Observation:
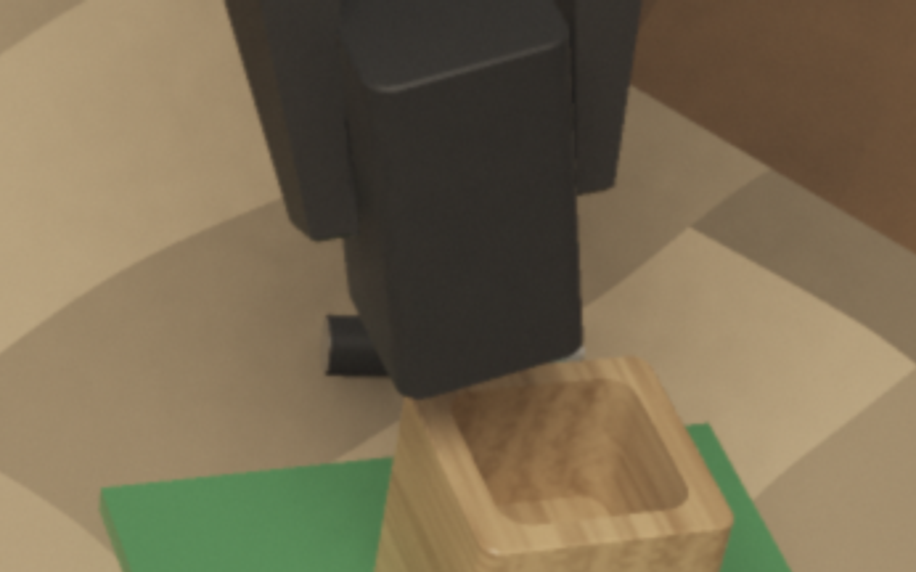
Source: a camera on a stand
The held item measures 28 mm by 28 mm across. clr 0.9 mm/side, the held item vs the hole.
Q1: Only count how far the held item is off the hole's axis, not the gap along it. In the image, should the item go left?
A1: No

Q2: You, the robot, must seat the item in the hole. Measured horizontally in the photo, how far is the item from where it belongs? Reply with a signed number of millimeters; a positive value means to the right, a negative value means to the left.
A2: -18.5 mm

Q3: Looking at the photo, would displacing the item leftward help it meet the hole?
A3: No

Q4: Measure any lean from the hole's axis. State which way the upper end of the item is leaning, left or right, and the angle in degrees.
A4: Left, 11 degrees

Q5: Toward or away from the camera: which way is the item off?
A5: Away from the camera

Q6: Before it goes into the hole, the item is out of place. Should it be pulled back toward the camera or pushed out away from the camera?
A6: Pulled back

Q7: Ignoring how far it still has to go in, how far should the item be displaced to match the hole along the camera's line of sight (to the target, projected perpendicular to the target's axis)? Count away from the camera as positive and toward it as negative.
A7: -2.2 mm

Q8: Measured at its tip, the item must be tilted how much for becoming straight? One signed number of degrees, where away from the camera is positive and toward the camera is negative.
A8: -6°

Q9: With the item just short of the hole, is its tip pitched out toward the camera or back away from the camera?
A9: Back away from the camera

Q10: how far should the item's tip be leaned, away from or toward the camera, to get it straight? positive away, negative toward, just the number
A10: -6°
